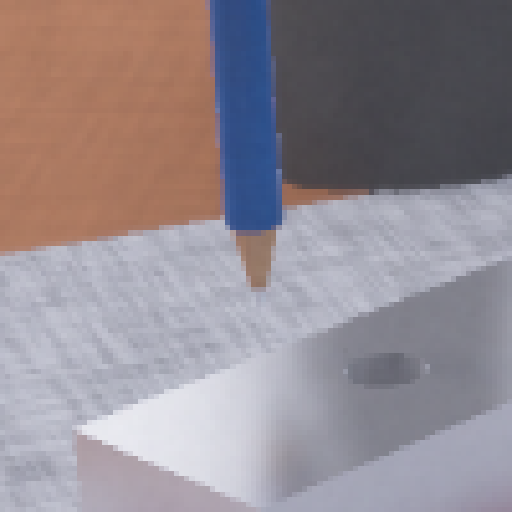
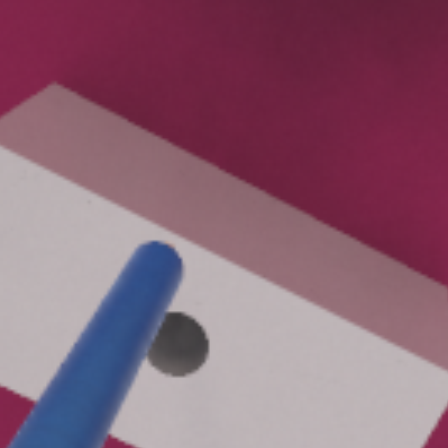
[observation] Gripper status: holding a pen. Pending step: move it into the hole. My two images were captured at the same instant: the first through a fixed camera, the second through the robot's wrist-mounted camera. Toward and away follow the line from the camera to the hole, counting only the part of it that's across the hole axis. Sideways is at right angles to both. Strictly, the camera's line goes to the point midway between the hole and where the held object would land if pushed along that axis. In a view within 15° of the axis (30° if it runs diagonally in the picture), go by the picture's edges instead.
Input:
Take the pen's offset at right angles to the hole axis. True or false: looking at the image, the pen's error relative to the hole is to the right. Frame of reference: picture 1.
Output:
False
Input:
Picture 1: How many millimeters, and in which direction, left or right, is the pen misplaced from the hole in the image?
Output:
16.1 mm, left
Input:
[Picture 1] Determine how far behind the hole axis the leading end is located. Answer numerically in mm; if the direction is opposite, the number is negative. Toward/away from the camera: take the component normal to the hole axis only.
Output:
8.7
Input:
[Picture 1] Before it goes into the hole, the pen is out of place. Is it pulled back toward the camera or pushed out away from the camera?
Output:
Pushed out
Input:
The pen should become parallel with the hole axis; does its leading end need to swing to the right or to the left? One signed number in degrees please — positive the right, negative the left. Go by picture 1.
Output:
0
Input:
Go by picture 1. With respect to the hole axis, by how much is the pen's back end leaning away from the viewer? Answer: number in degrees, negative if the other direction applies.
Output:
0
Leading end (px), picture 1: (260, 308)
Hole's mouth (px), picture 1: (385, 369)
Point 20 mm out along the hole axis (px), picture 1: (377, 230)
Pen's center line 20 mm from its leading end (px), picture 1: (250, 169)
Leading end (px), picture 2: (170, 244)
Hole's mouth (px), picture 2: (175, 344)
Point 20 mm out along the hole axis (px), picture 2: (154, 391)
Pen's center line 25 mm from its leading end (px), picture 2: (141, 296)
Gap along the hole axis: 6.5 mm
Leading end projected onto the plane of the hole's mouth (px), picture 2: (176, 232)
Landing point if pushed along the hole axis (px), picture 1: (263, 352)
